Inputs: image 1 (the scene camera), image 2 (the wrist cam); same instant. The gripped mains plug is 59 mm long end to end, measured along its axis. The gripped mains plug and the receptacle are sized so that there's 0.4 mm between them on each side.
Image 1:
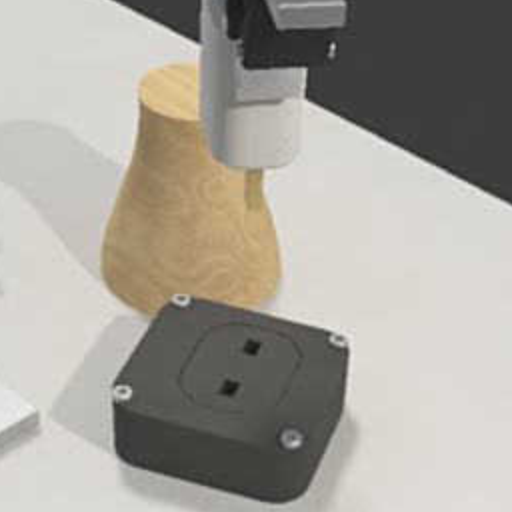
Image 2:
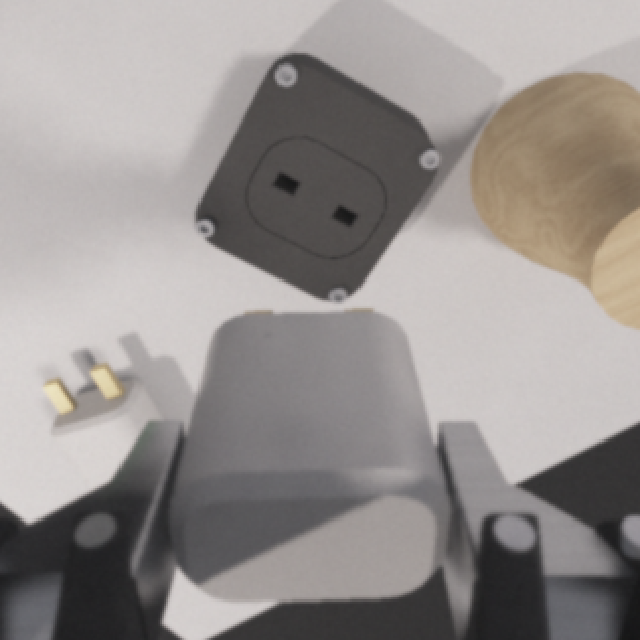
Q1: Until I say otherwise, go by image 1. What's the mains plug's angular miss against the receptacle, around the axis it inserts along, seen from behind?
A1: 30 degrees counterclockwise
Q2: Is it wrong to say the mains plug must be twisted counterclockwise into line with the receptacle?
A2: Yes
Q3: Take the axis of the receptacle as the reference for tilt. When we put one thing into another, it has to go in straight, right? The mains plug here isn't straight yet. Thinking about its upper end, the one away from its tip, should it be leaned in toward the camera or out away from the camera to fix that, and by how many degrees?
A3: In toward the camera, 3 degrees.
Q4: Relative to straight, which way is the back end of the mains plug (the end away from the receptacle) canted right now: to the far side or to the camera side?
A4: Far side
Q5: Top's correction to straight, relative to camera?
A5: 3° toward the camera.
